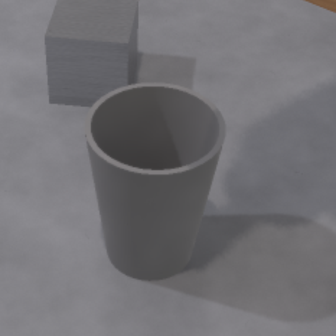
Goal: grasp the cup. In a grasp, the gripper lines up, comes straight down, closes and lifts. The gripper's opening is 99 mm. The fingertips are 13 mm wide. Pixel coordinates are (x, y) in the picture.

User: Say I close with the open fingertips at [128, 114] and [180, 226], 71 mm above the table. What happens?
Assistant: It's held firmly, and lifts cleanly.
